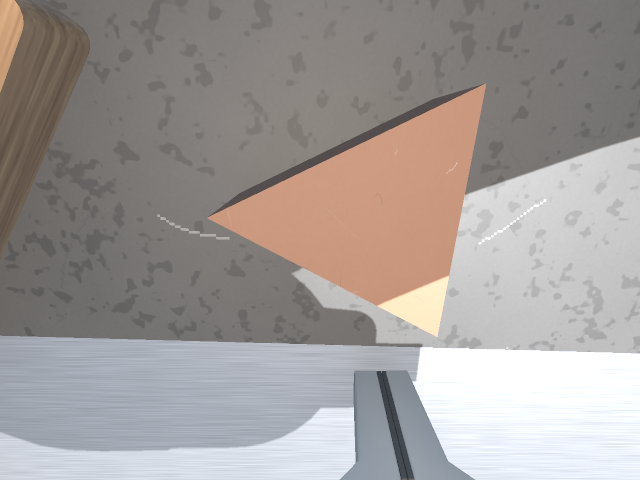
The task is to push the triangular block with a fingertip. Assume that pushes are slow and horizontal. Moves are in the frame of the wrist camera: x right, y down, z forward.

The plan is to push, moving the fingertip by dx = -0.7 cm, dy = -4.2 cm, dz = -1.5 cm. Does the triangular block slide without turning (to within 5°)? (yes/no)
no
